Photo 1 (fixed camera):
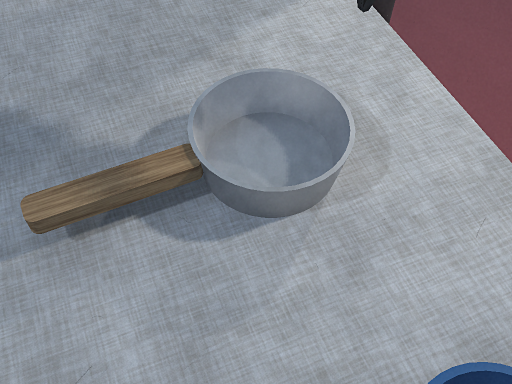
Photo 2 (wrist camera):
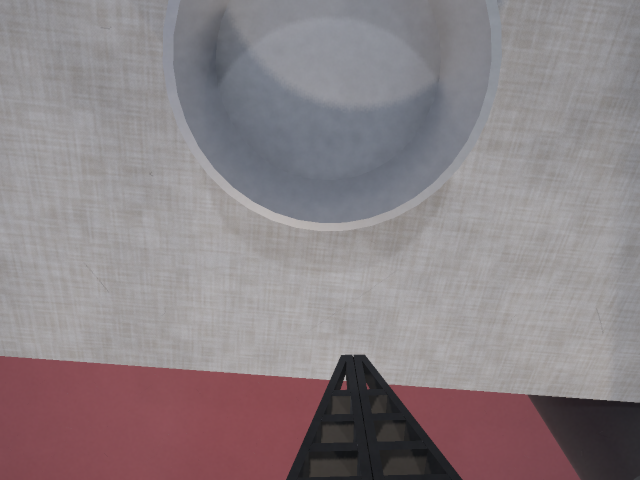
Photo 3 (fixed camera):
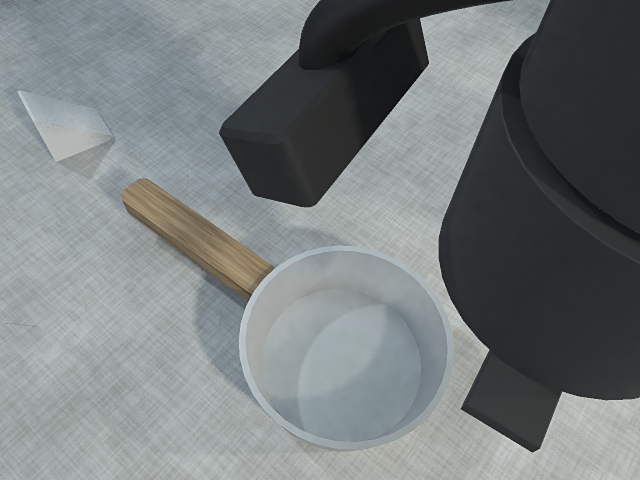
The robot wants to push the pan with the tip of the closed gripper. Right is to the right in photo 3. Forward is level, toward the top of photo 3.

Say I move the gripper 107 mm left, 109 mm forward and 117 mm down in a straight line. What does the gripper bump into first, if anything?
The pan
